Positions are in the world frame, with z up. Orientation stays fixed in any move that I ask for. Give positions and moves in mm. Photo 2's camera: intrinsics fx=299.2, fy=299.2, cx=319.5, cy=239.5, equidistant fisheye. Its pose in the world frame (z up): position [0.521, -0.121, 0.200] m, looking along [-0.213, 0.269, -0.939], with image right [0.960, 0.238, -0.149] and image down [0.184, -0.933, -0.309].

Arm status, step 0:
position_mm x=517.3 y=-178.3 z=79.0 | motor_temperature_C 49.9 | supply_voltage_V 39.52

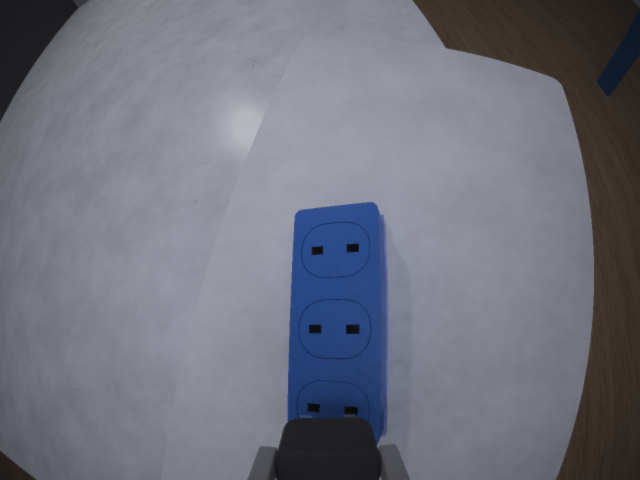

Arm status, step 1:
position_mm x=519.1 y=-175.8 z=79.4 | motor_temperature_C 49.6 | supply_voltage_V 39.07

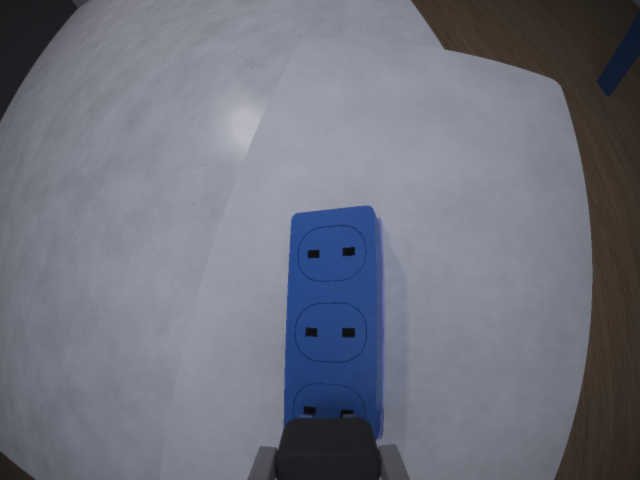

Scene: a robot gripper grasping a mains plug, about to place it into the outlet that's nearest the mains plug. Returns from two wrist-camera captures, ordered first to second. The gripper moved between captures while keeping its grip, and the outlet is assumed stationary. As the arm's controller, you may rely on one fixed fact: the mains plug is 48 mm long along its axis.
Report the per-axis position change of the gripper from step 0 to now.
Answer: x=1.8 y=2.5 z=0.4
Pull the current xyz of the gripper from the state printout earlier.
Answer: x=519.1 y=-175.8 z=79.4
